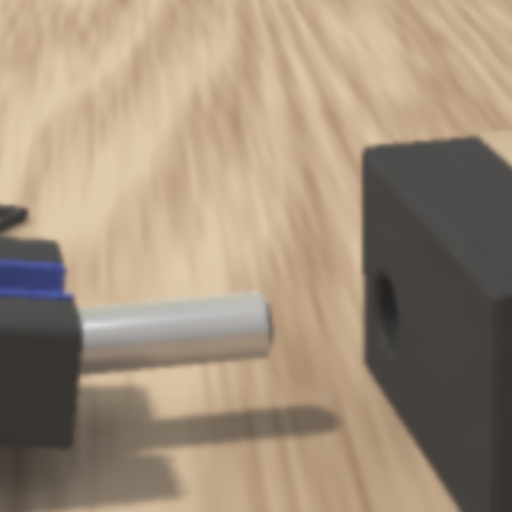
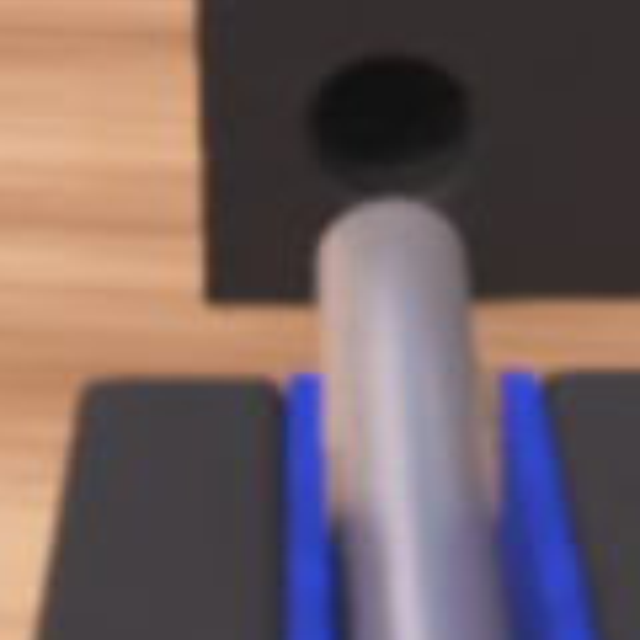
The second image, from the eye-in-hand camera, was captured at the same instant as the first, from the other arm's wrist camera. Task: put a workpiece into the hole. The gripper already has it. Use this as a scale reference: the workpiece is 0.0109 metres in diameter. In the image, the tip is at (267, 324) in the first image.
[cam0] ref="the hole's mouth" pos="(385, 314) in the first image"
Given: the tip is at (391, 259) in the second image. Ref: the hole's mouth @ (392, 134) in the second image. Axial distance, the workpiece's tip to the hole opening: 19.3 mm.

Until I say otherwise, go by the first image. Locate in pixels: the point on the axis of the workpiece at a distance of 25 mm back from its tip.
(114, 338)
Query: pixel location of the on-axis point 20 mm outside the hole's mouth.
(264, 325)
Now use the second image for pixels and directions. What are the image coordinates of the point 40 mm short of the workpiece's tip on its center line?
(417, 604)
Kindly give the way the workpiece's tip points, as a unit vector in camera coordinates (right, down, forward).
[-0.01, -0.36, 0.93]
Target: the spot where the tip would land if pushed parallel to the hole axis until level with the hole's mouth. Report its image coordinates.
(381, 136)
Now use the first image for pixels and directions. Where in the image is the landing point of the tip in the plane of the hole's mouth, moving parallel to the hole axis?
(384, 313)
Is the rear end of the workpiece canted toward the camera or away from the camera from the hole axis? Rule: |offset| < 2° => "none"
none
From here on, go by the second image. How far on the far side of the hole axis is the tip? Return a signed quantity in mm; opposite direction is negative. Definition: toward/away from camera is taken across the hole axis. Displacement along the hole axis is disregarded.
0.2
